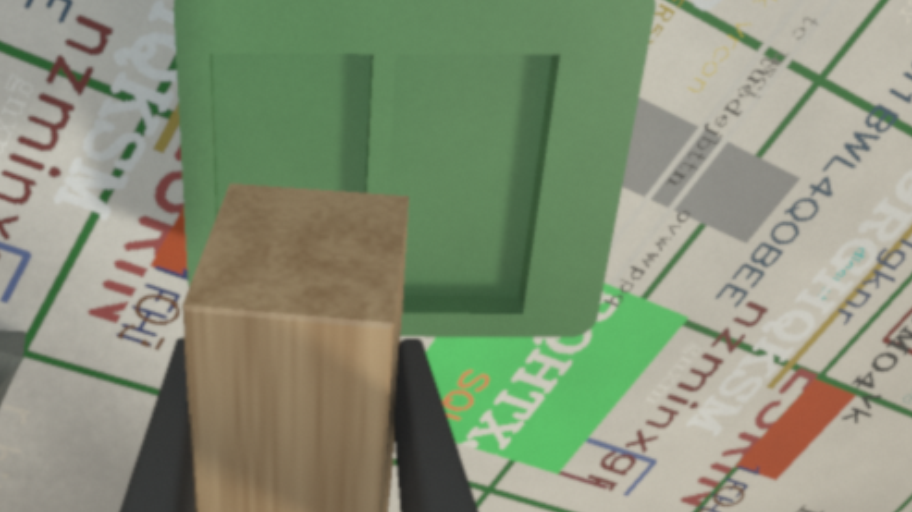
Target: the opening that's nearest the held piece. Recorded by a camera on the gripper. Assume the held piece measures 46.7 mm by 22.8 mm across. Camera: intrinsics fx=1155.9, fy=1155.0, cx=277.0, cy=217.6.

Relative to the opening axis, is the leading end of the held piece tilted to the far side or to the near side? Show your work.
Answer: If it were straight, the held piece would be seen about 39° from end-on
It's seen about 37° from end-on
Its tail end leans 39 - 37 = 2° to the near side, so its leading end points to the far side
So: far side

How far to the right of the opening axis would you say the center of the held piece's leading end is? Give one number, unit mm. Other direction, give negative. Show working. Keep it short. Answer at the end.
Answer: Leading end at (316, 336), opening at (290, 192)
Gap along the axis ≈ 32.2 mm
Pushed straight in, it lands at (313, 209)
Its miss has a component of 22.4 px right
Scale that way ≈ 6.26 px/mm
Offset = 22.4 / 6.26 = 3.6 mm
So: 3.6

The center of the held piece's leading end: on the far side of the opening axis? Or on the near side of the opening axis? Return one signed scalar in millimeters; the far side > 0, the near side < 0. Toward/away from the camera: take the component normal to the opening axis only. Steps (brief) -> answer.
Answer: Leading end at (316, 336), opening at (290, 192)
Gap along the axis ≈ 32.2 mm
Pushed straight in, it lands at (313, 209)
Its miss has a component of 17.7 px to the far side
Scale that way ≈ 5.31 px/mm
Offset = 17.7 / 5.31 = 3.3 mm
So: 3.3

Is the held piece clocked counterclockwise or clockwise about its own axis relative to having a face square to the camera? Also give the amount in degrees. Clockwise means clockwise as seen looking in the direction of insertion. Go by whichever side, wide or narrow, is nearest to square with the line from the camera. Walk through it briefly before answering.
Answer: Across its leading end, its midline runs from (238, 329) to (396, 343)
Square to the camera, that would run from (239, 319) to (395, 353)
So it's rolled about 9° counterclockwise
So: counterclockwise, 9°

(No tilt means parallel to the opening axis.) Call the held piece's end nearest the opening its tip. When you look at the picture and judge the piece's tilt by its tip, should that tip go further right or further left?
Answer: The tip should go further left.

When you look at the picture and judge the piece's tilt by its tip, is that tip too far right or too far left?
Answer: The tip is too far right.
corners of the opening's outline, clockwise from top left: (209, 53), (373, 54), (361, 313), (219, 312)
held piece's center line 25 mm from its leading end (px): (290, 461)
